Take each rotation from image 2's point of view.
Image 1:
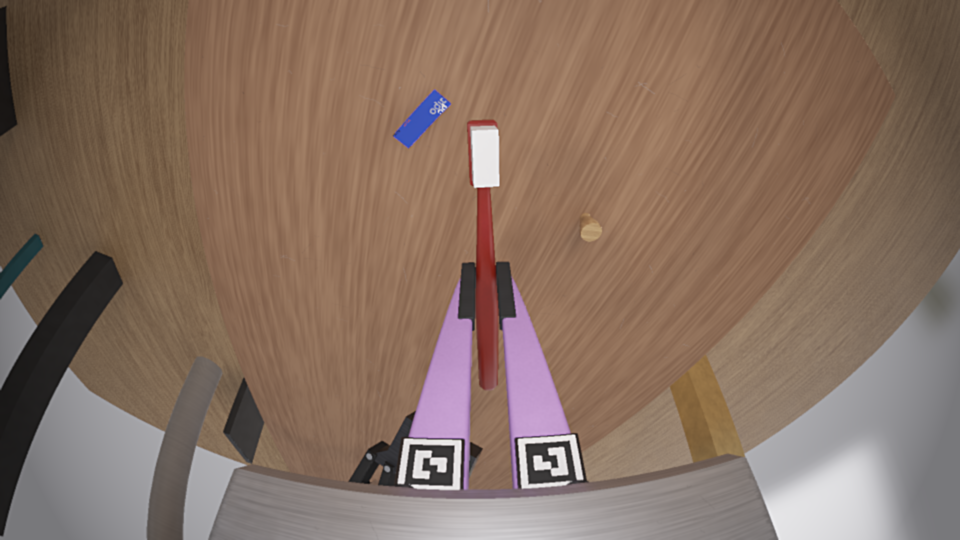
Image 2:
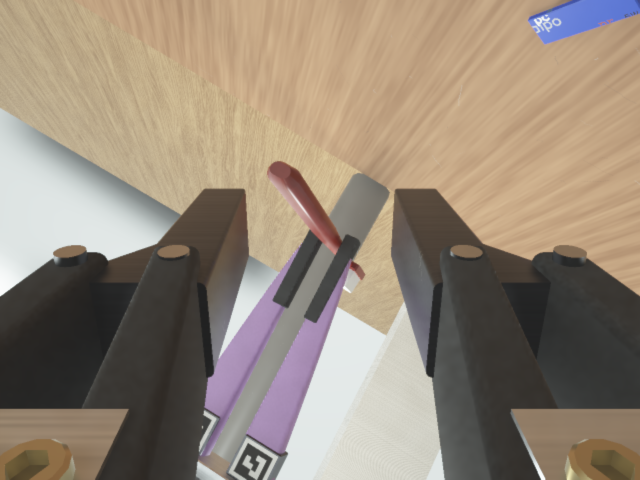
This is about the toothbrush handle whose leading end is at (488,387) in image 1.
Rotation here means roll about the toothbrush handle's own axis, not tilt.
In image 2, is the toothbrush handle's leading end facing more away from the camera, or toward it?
toward
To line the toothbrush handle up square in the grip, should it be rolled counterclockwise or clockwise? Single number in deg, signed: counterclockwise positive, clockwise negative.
6
